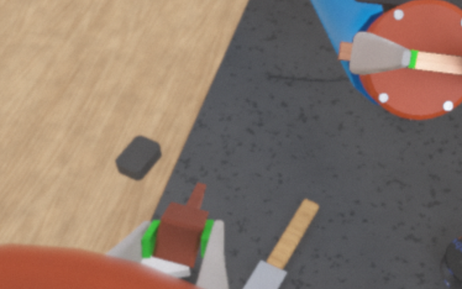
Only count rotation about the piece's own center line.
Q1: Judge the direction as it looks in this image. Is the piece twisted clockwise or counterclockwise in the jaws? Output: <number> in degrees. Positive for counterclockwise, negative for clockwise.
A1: -16
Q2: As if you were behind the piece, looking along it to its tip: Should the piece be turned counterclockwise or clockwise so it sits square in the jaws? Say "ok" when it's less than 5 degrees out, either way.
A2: counterclockwise
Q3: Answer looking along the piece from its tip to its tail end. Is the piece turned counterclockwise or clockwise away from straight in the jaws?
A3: counterclockwise
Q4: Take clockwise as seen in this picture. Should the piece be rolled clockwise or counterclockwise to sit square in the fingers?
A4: counterclockwise
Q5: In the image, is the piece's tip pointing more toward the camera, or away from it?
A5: away
